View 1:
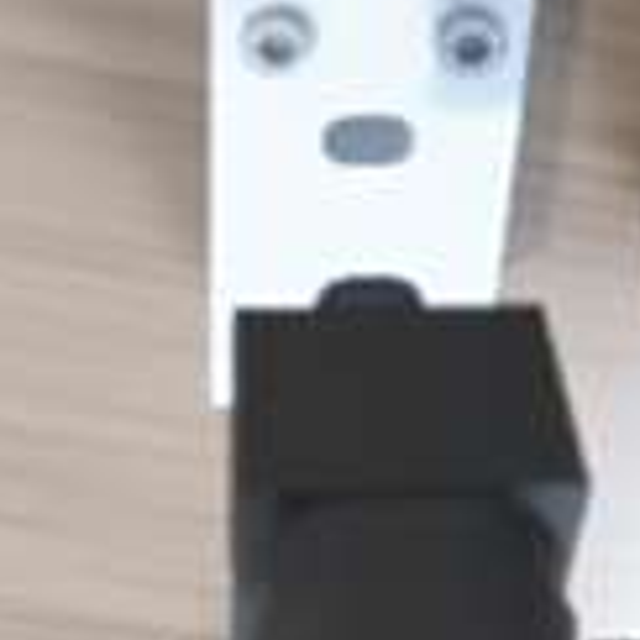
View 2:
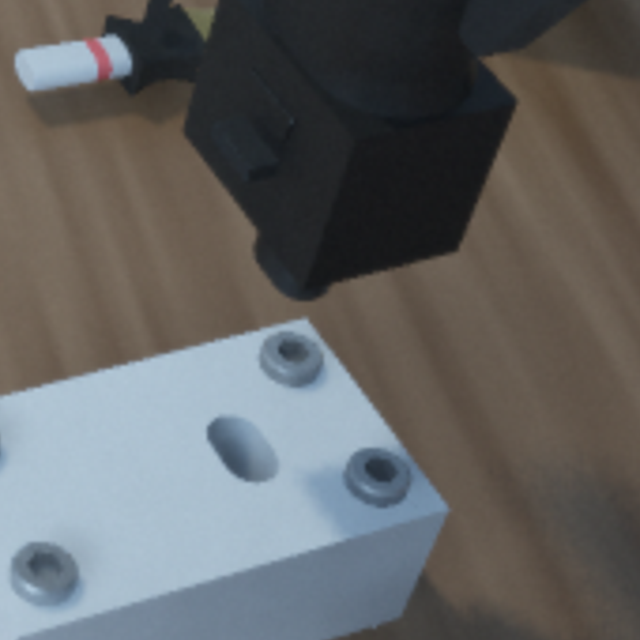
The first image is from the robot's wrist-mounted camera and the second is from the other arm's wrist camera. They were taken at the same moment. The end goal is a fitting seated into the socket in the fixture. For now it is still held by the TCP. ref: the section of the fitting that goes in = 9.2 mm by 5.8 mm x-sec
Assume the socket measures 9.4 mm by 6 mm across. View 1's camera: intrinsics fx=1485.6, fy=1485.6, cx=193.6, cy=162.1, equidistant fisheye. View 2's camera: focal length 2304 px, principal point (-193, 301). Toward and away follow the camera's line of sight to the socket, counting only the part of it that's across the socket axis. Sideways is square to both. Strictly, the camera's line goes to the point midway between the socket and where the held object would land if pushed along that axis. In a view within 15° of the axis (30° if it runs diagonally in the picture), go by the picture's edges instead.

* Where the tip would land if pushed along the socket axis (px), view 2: (235, 431)
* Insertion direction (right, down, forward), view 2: [-0.09, 0.70, 0.71]
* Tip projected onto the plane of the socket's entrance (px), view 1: (344, 136)
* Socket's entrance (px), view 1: (368, 140)
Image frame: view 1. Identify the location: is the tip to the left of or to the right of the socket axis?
Left
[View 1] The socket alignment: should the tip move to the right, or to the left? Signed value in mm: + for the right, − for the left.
+2.2
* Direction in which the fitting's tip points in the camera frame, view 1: [0.00, -0.56, 0.83]
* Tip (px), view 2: (290, 269)
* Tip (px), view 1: (368, 300)
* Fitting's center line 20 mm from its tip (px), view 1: (392, 482)
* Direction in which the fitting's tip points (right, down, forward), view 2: [-0.09, 0.70, 0.71]
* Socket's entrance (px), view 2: (242, 448)
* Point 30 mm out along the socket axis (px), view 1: (404, 354)
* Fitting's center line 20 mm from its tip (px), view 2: (342, 113)
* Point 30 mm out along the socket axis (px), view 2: (313, 241)
